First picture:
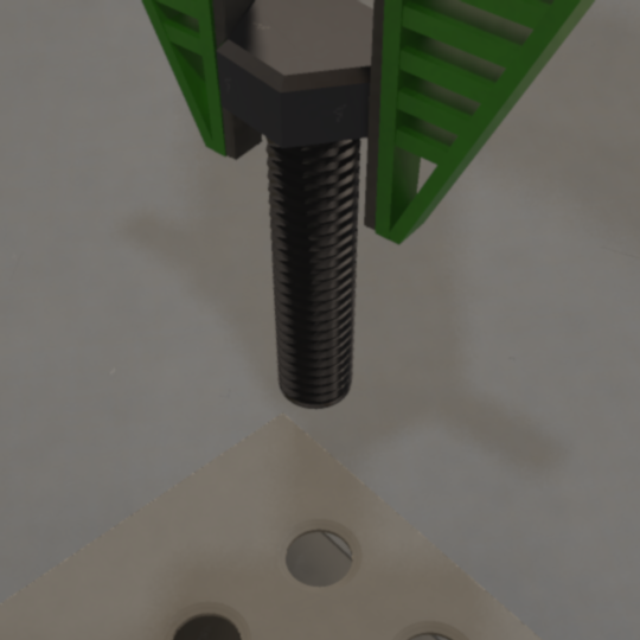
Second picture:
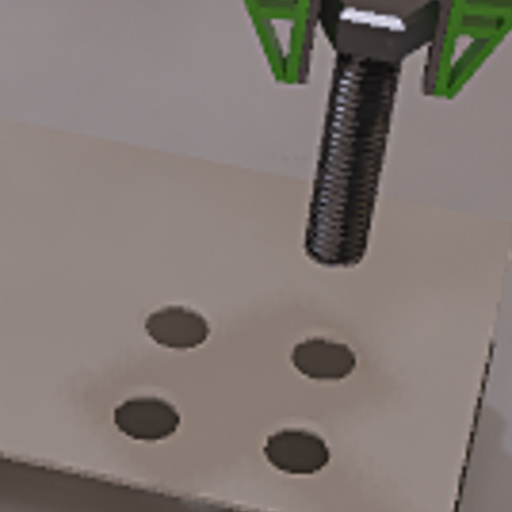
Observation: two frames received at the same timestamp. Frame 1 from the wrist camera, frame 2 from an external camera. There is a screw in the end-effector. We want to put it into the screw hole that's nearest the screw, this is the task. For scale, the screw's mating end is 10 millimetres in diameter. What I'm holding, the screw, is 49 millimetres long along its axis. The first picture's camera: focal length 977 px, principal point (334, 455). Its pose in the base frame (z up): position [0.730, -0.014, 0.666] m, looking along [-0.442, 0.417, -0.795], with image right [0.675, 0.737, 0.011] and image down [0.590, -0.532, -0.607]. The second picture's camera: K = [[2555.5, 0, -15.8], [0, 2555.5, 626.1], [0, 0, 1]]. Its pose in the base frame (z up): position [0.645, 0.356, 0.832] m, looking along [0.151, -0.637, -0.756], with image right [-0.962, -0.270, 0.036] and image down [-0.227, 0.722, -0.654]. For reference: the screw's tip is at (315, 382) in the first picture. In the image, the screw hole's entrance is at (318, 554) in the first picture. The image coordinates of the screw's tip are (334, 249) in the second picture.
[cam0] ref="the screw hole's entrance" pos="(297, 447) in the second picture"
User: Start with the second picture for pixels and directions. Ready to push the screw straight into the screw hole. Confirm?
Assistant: Yes. It's lined up and straight, so guide it straight in.
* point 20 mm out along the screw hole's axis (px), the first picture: (318, 485)
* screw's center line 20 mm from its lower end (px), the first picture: (314, 267)
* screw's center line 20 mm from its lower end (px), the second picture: (352, 147)
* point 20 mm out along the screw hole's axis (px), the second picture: (313, 360)
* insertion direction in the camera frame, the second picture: [-0.04, 0.65, 0.76]
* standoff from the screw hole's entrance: 43.6 mm
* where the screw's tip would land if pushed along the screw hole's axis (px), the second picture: (298, 445)
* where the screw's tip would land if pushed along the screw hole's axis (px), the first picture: (316, 556)
